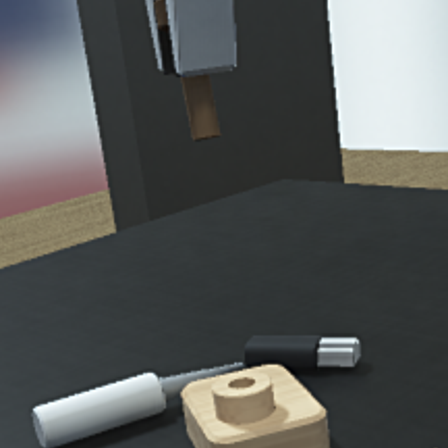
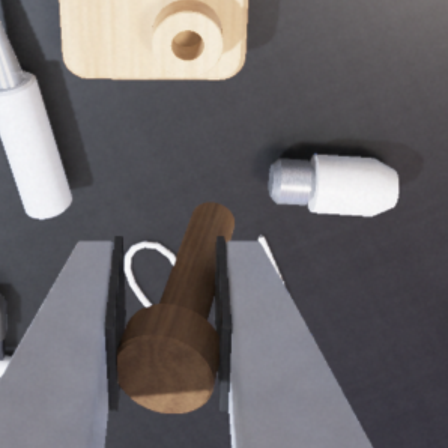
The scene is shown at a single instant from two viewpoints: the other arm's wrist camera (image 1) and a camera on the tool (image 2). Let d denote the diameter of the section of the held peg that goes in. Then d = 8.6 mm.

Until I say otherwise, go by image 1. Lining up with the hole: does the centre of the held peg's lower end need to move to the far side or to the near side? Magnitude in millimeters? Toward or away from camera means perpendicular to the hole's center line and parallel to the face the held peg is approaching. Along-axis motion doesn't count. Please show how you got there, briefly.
Image 1: tip at [206, 138], hole at [241, 383]
Image 2: tip at [213, 220], hole at [187, 45]
Let g be the gap along the axis, d the offset away from image 1's camera, and s the offset to the right in image 1
s ≈ -0.5 mm
In image 1 it looks 74.5 mm out along the axis: 0.92 g + 0.39 d = 74.5
In image 2 it looks 4.1 mm across the axis (right is positive): -0.97 d + 0.26 s = 4.1
Solving: g = 82.8 mm, d = -4.4 mm
So: 4.4 mm to the far side

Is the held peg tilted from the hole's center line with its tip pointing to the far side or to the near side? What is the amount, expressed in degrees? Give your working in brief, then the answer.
If it were straight, the held peg would be seen about 82° from end-on
It's seen about 95° from end-on
Its back end leans 95 - 82 = 13° to the far side, so its tip points to the near side
So: 13 deg to the near side
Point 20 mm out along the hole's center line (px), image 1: [234, 327]
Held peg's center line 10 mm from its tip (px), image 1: [200, 104]
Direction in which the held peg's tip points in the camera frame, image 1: [0.18, 0.98, 0.09]
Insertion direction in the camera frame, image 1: [0.12, 0.95, 0.30]
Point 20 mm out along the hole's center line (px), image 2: [188, 76]
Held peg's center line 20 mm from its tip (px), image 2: [191, 285]
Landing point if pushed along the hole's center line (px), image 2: [202, 50]
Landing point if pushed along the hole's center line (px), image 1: [241, 388]
